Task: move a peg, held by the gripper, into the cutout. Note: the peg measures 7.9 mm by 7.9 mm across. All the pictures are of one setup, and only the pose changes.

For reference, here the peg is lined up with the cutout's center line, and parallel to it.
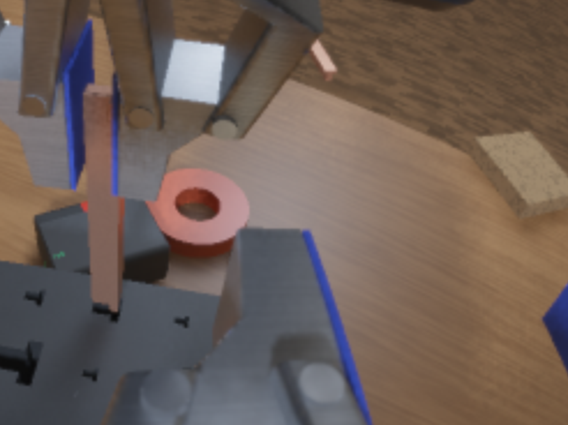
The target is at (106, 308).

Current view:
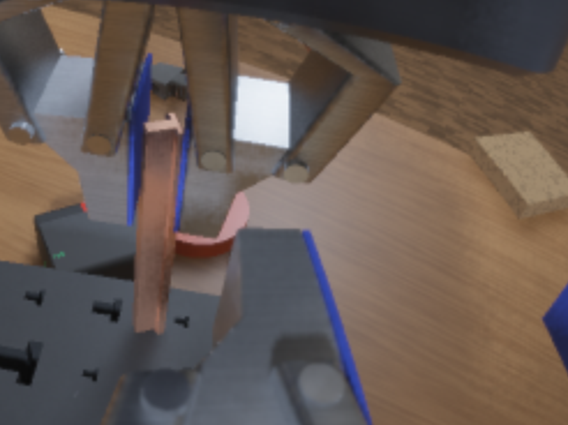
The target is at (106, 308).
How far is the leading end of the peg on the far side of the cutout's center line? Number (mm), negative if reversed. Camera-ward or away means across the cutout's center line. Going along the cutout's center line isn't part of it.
-5.8
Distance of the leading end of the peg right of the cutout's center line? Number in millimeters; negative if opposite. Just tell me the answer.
+12.1
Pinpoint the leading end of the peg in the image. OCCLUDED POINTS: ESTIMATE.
(147, 325)
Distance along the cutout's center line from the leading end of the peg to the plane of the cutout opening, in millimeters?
0.5 mm

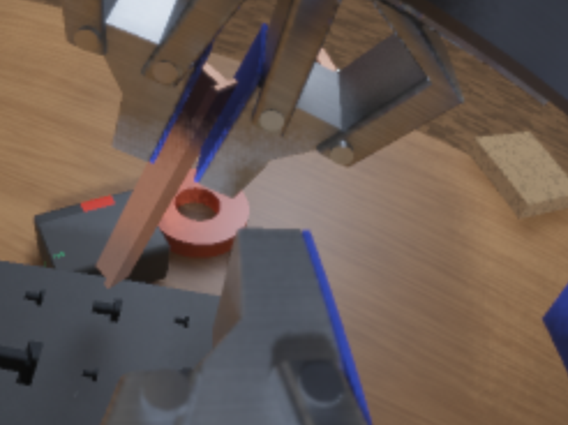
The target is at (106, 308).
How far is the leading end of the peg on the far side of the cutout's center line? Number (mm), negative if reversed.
+3.7
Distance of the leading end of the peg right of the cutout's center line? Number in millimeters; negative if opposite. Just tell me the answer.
+0.7
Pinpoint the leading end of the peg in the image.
(108, 273)
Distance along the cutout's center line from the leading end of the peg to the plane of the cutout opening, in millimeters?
12.4 mm

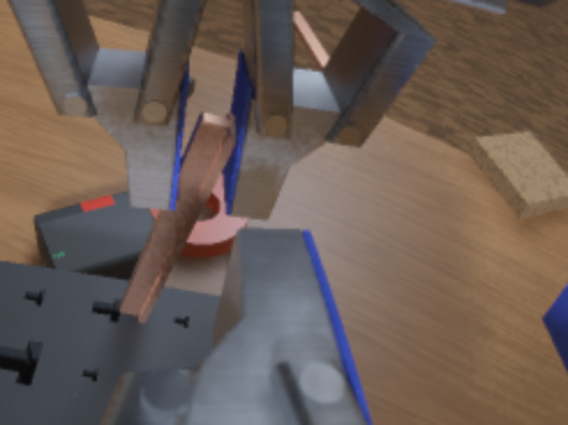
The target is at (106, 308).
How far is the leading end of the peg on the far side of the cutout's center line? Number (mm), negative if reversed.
-1.5
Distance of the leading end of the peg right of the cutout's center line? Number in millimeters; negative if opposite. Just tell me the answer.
+7.7
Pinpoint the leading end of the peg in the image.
(132, 310)
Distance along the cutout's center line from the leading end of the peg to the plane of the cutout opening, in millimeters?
1.7 mm

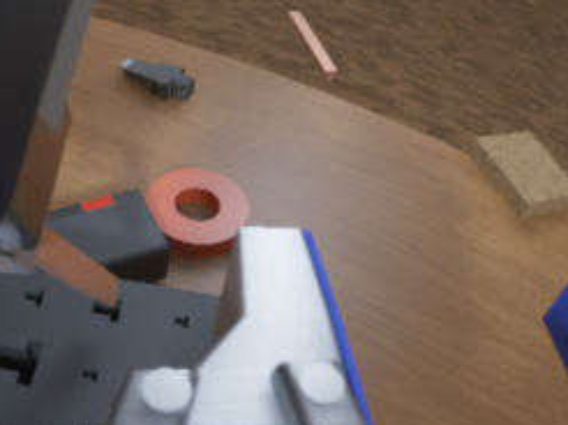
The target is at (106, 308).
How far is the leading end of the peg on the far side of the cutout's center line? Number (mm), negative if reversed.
-2.5
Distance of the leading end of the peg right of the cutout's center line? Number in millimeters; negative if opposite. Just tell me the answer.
-0.4
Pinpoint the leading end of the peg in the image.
(105, 293)
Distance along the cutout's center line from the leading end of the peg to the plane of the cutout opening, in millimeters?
11.4 mm

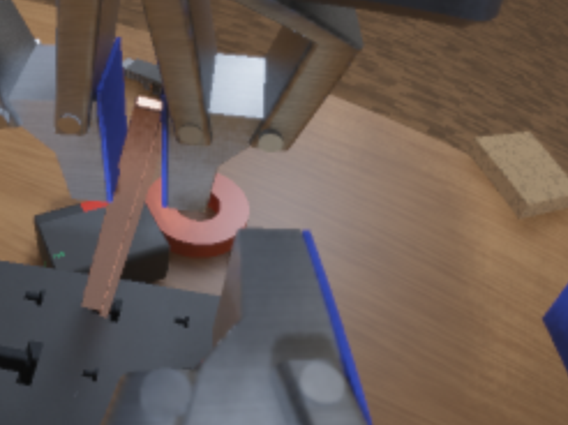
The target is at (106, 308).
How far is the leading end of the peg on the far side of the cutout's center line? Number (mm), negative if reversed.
+0.8
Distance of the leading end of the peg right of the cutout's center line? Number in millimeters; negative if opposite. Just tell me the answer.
-3.5
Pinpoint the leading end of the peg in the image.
(95, 305)
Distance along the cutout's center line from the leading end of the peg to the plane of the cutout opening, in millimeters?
0.9 mm

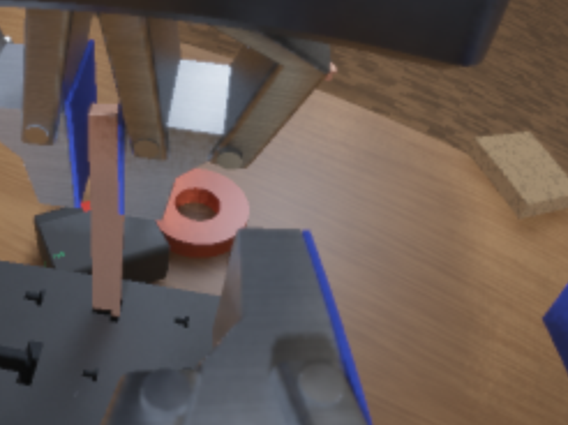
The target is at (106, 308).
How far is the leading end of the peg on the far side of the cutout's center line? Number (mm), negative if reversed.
+0.1
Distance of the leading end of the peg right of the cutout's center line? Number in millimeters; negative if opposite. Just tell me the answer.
+0.1
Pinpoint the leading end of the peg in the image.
(106, 304)
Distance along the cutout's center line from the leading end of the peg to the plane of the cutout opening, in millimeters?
2.0 mm

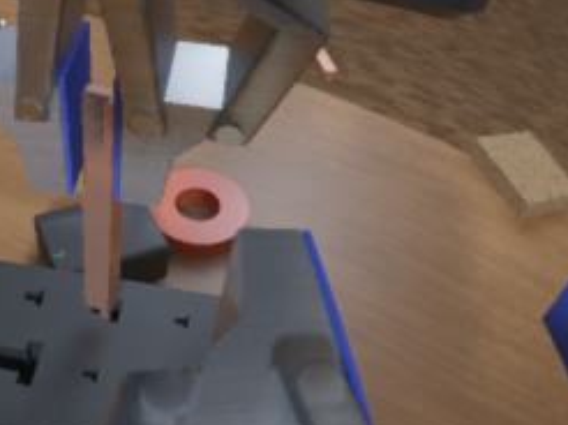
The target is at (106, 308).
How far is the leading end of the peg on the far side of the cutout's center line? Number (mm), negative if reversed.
-2.7
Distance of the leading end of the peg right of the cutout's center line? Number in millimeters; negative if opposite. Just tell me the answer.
-1.9
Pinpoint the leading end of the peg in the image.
(100, 304)
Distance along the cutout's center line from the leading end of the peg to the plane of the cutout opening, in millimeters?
6.1 mm
